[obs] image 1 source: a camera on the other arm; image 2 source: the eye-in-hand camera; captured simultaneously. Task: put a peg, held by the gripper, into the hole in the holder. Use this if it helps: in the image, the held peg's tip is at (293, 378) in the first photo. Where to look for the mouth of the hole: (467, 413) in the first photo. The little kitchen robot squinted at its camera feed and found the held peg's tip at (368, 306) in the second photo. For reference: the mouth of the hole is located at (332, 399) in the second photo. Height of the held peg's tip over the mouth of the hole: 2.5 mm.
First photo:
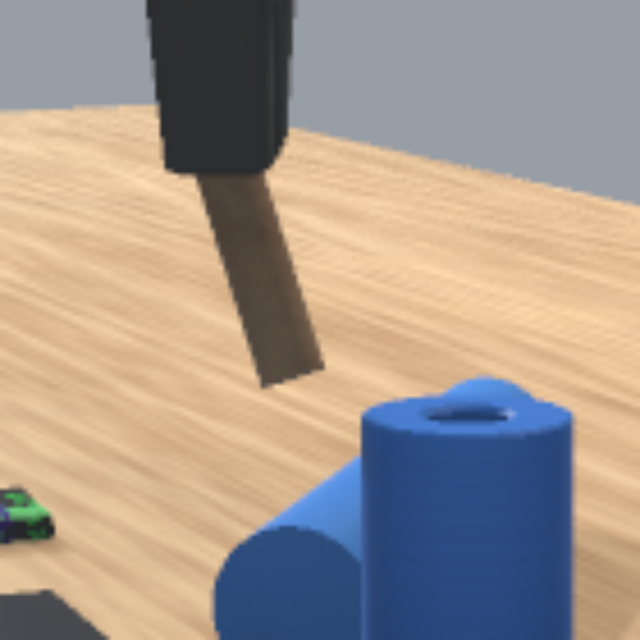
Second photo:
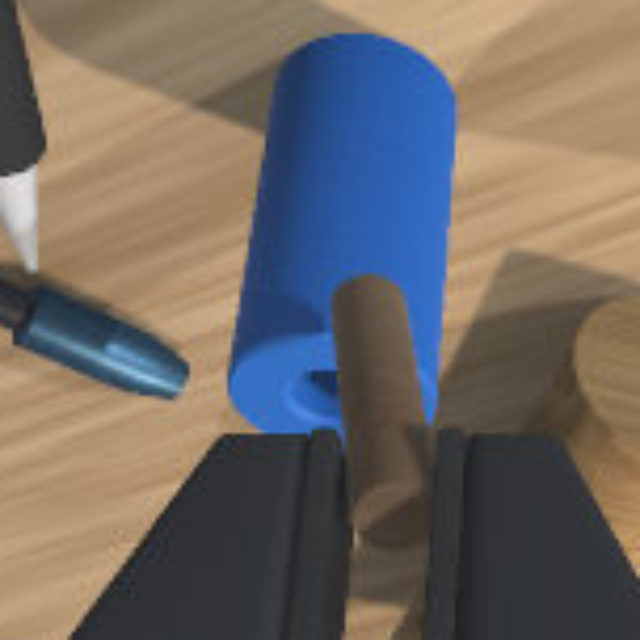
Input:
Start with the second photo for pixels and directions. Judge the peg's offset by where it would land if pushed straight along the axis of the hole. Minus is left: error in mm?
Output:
2.6 mm

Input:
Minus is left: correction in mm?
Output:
-2.6 mm

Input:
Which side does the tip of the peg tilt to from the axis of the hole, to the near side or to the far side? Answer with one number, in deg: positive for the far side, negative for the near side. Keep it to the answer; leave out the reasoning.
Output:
20

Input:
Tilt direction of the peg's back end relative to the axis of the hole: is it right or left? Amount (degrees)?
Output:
7° right

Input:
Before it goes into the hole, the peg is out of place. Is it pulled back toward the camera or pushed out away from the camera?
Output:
Pulled back

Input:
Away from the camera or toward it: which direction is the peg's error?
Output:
Toward the camera.
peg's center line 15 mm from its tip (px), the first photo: (252, 246)
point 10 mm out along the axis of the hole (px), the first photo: (466, 320)
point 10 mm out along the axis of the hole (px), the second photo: (323, 477)
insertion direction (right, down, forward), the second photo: [0.00, -0.87, 0.50]
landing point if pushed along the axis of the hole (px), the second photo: (370, 286)
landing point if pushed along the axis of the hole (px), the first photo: (293, 401)

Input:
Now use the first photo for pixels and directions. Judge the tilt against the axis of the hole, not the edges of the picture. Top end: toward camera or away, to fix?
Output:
toward

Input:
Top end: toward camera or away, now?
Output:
away

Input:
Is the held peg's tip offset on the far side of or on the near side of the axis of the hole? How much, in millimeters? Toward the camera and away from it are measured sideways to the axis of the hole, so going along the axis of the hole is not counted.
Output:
7.7 mm to the far side

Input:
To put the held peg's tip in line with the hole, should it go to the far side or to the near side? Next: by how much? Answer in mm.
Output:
7.7 mm to the near side
